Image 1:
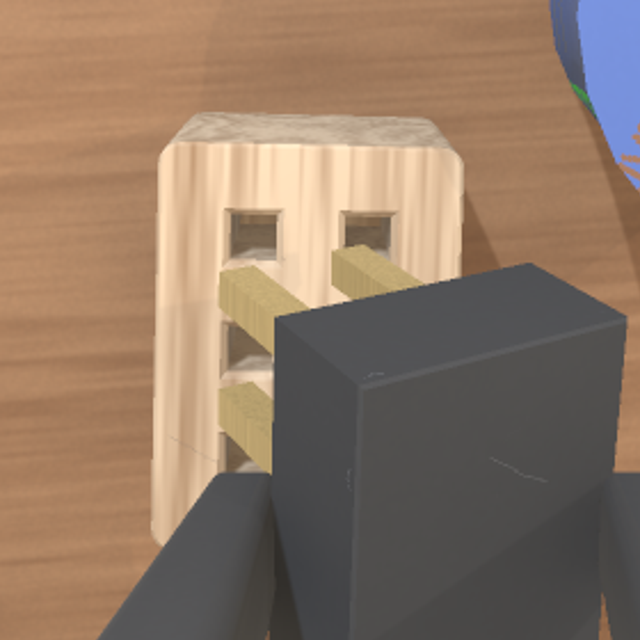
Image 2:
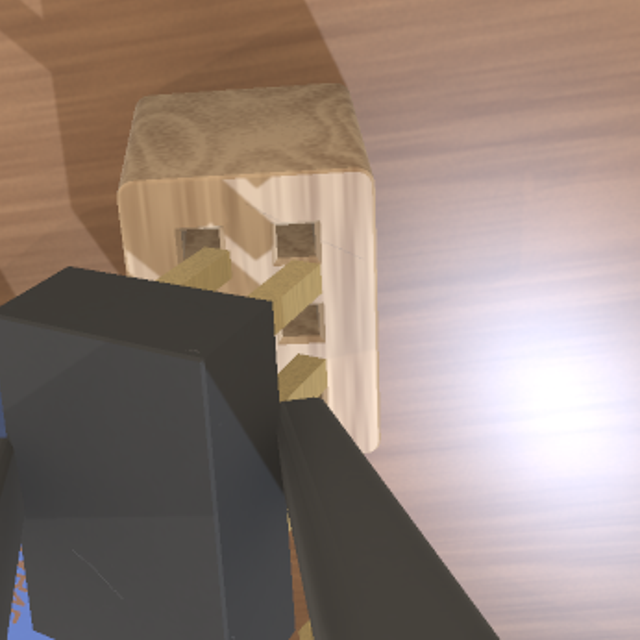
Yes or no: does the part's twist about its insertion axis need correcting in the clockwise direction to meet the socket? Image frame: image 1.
Yes
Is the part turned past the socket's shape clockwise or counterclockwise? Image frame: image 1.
counterclockwise
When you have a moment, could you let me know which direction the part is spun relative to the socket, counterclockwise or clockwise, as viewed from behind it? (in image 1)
Counterclockwise
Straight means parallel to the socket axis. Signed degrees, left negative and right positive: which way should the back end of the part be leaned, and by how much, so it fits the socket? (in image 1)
-28.9°
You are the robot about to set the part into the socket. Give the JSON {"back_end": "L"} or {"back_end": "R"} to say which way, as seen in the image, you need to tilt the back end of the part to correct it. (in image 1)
{"back_end": "L"}
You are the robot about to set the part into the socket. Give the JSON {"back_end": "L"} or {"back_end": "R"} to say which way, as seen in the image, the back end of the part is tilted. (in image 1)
{"back_end": "R"}
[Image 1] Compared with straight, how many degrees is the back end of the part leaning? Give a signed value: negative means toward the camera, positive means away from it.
+8.7°
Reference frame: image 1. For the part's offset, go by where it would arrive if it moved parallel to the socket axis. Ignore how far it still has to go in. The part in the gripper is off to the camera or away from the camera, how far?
Away from the camera, 1.1 mm.
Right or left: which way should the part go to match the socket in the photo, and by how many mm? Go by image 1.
Right, 1.5 mm
